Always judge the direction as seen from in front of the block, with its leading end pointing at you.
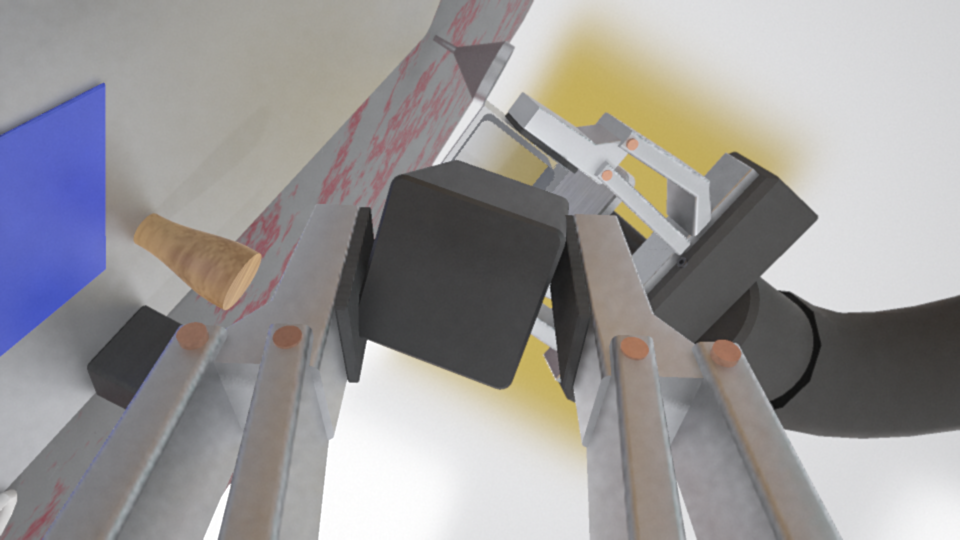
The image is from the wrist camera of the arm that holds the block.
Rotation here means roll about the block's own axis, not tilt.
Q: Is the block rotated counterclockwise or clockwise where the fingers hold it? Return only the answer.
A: Counterclockwise
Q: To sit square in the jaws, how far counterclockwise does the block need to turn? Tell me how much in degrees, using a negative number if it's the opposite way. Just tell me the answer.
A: -16
